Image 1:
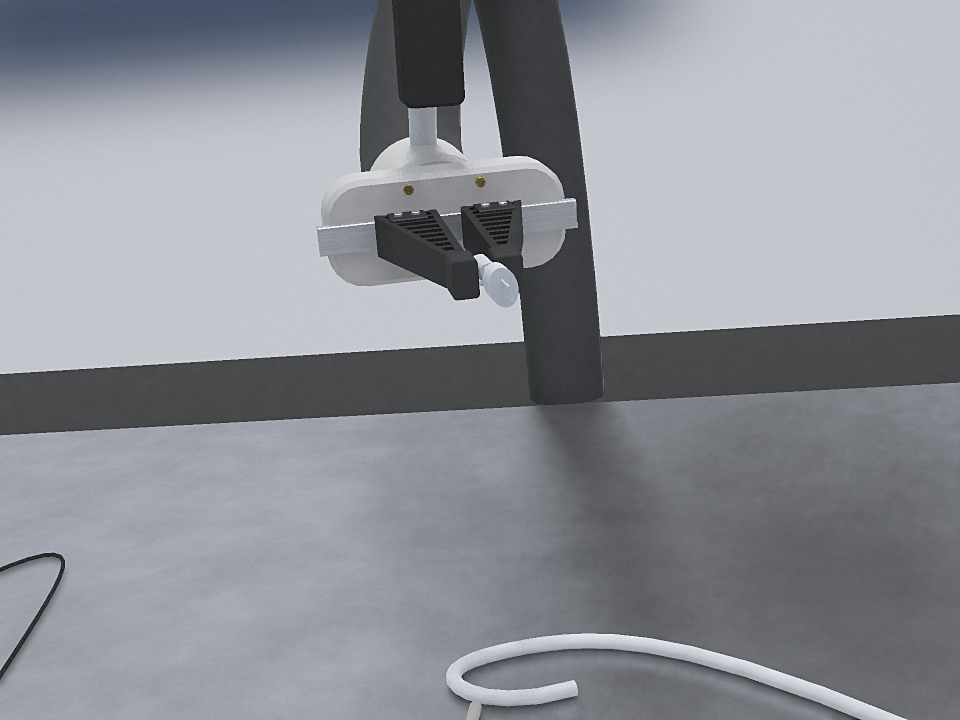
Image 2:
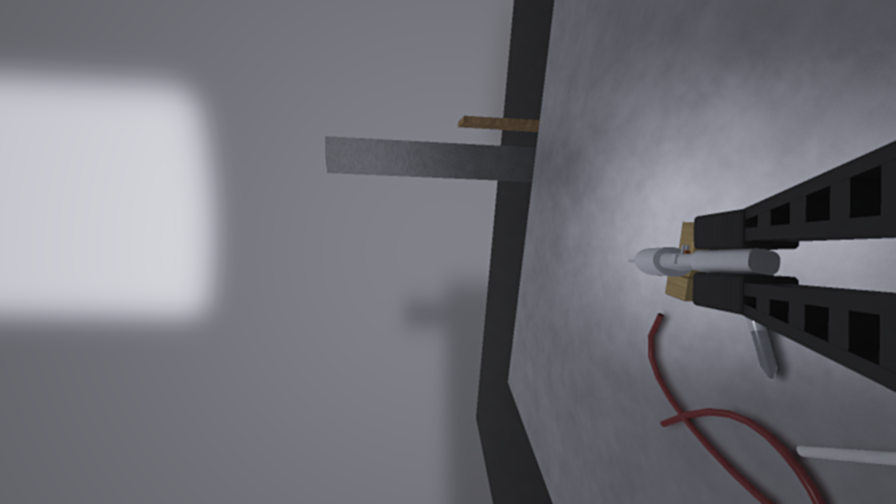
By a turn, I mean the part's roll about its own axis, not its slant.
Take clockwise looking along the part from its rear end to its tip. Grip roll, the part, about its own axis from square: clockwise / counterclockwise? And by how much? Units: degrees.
clockwise, 10 degrees
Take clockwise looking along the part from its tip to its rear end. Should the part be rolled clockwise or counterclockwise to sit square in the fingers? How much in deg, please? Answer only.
clockwise, 10 degrees
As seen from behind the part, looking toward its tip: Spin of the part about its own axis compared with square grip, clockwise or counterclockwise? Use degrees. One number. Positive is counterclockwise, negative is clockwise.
-10
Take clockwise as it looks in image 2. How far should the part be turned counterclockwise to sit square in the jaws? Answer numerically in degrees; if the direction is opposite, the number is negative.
10
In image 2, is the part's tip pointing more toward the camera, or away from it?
away
